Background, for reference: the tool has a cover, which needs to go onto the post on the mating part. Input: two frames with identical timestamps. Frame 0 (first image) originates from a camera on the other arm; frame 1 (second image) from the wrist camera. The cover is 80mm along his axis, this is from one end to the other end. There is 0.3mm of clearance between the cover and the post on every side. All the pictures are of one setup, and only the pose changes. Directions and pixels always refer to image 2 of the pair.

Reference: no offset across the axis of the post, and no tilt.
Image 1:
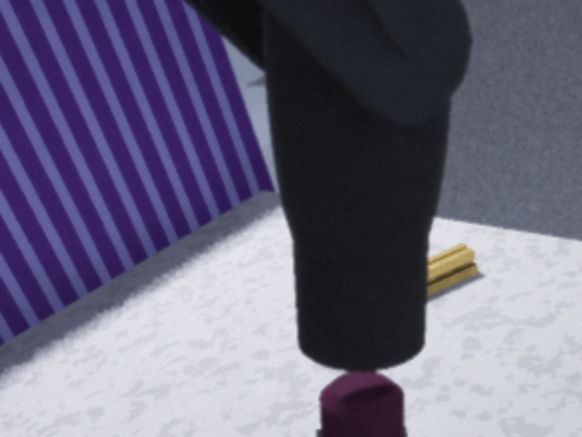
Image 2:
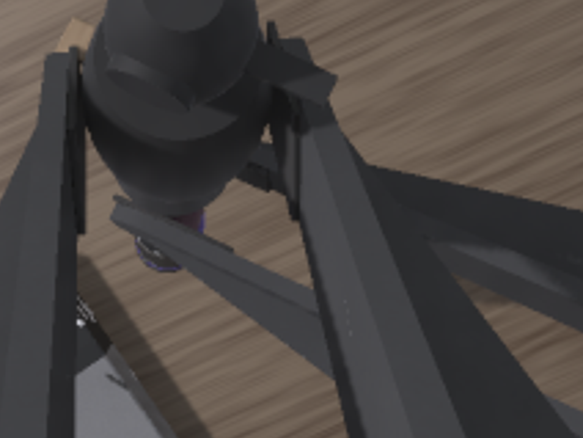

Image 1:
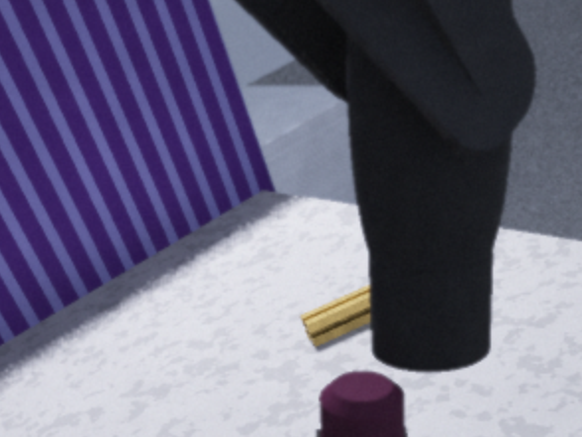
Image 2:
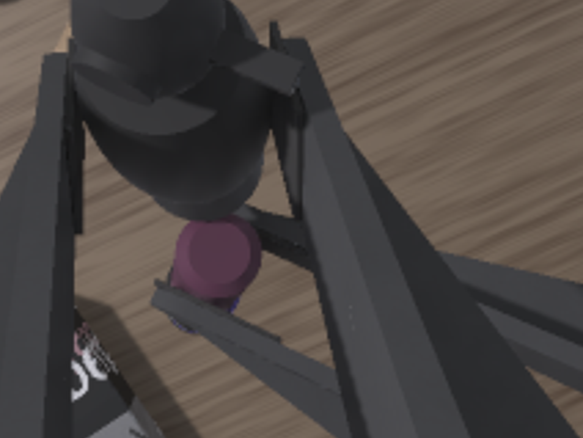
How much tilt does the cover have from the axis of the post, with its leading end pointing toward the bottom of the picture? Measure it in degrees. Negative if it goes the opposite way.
1
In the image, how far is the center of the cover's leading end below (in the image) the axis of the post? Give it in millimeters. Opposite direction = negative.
-14
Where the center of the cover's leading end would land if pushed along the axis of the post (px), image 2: x=201, y=161

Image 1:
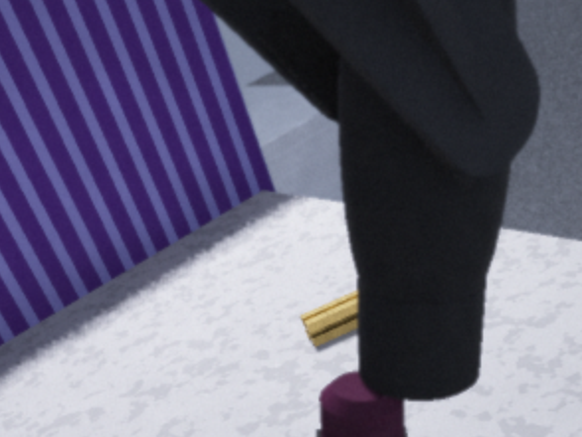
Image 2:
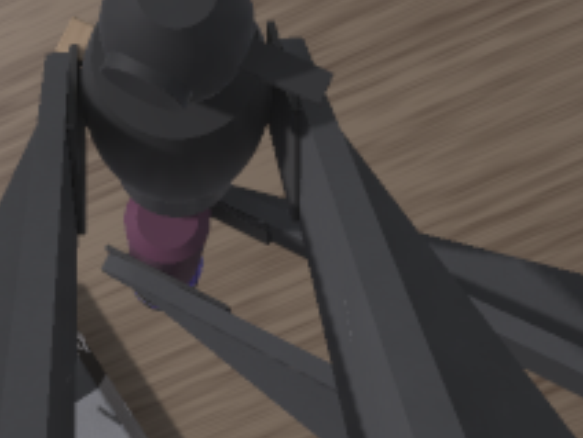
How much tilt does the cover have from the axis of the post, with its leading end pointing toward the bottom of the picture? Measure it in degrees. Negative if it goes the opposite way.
0
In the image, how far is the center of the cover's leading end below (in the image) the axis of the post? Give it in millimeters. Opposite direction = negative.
-10
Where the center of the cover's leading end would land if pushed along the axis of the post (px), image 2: x=176, y=156
